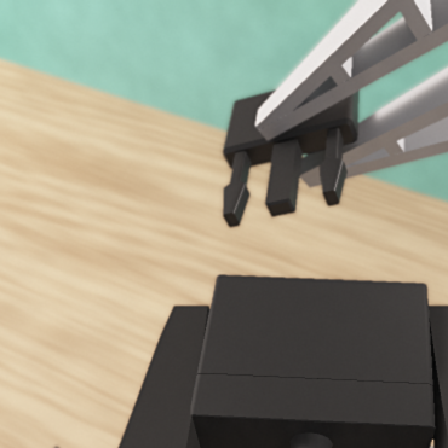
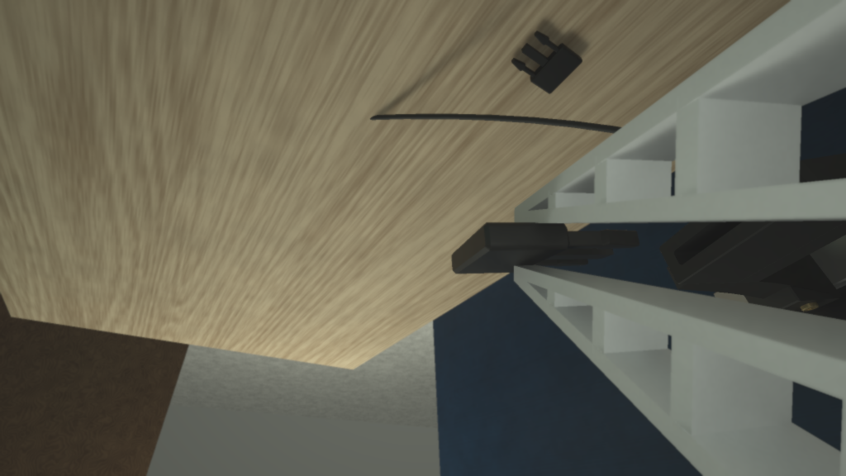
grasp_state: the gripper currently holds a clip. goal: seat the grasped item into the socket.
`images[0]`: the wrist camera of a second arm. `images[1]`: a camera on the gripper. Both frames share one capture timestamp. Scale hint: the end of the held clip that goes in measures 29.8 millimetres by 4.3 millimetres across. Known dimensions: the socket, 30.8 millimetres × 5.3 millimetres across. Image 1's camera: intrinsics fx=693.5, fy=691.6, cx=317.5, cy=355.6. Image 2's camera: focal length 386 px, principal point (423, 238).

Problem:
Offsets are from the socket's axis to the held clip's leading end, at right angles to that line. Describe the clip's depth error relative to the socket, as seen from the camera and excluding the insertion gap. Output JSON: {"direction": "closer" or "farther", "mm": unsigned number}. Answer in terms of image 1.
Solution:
{"direction": "farther", "mm": 2}
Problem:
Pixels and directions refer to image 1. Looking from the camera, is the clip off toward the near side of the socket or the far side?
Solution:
Far side
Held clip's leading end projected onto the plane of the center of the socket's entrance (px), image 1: (267, 303)
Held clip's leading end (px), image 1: (280, 209)
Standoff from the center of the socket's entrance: 28 mm
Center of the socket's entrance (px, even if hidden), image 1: (321, 302)
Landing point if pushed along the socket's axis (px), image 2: (685, 248)
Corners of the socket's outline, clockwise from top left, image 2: (672, 252), (751, 191), (763, 206), (680, 266)
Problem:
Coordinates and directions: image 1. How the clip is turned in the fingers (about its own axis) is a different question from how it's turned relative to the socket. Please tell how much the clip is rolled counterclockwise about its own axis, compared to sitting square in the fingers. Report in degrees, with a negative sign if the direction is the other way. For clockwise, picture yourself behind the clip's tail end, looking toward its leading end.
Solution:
18
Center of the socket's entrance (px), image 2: (712, 232)
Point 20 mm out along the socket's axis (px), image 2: (653, 232)
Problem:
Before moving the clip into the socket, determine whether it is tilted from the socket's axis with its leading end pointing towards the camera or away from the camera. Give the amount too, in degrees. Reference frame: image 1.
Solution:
0°
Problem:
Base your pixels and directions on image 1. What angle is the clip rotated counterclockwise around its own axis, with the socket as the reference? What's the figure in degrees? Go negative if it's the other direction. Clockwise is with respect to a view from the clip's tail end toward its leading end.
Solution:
-18
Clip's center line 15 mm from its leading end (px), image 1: (285, 167)
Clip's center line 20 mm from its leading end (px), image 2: (547, 250)
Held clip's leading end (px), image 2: (607, 249)
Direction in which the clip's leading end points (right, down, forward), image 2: [0.98, -0.01, 0.19]
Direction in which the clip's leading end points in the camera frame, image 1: [-0.06, 0.80, -0.60]
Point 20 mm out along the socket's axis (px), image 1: (326, 232)
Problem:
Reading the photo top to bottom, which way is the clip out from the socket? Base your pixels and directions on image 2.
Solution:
Toward the bottom
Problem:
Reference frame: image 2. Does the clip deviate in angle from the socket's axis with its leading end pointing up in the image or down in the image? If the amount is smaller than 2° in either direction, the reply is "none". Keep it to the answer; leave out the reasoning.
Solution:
none
